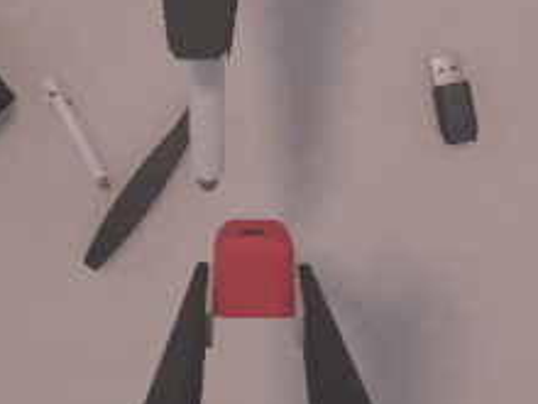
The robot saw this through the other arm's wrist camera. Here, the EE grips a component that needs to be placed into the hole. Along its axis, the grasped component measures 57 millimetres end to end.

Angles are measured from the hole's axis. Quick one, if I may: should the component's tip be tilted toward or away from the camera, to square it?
Toward
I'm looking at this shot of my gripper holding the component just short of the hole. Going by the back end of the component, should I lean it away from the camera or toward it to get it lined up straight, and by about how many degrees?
Away from the camera, 32°
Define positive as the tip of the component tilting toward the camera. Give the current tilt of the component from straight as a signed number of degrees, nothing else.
-32
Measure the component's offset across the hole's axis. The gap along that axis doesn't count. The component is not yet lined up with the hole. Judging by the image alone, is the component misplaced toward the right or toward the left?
Toward the left
